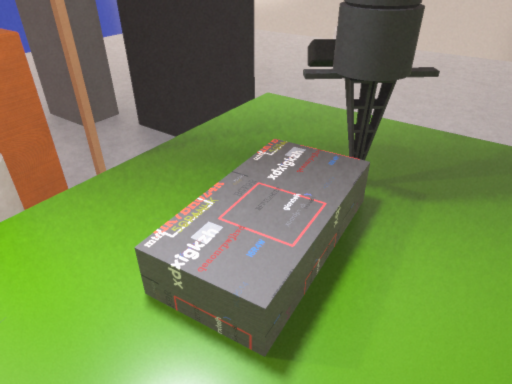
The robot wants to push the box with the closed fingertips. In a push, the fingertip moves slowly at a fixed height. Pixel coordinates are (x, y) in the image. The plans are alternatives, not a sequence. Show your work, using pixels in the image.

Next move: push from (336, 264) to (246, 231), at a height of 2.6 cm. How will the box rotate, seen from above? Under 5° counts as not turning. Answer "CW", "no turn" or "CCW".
Center of mass: (270, 219)
Looking along the push, its line passes 2.6 cm left of the center of mass.
Pushing on the left turns it clockwise.
Answer: CW

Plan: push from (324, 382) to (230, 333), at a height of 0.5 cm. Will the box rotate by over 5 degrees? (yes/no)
Center of mass: (270, 219)
Looking along the push, its line passes 10.6 cm left of the center of mass.
Pushing on the left turns it clockwise.
Answer: yes

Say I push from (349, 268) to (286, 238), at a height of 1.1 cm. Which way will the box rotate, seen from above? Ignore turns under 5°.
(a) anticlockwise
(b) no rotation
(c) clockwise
Center of mass: (270, 219)
The line of the push goes through the center of mass.
That leaves almost no lever to turn it.
Answer: b

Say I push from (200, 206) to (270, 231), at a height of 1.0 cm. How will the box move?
Center of mass: (270, 219)
The line of the push goes through the center of mass.
That leaves almost no lever to turn it.
Answer: It slides along with almost no turn.

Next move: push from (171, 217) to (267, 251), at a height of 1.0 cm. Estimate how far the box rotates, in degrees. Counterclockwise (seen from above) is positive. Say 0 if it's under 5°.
Center of mass: (270, 219)
Looking along the push, its line passes 2.5 cm right of the center of mass.
Pushing on the right turns it counterclockwise.
Answer: 28

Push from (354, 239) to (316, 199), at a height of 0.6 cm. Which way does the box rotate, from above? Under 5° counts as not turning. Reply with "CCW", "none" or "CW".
Center of mass: (270, 219)
Looking along the push, its line passes 6.9 cm right of the center of mass.
Pushing on the right turns it counterclockwise.
Answer: CCW

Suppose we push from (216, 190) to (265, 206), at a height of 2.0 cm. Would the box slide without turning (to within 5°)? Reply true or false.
Center of mass: (270, 219)
Looking along the push, its line passes 2.1 cm left of the center of mass.
Pushing on the left turns it clockwise.
Answer: false

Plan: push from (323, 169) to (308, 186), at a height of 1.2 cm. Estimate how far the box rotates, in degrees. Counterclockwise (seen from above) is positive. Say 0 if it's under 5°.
Center of mass: (270, 219)
Looking along the push, its line passes 0.2 cm right of the center of mass.
That leaves almost no lever to turn it.
Answer: 0
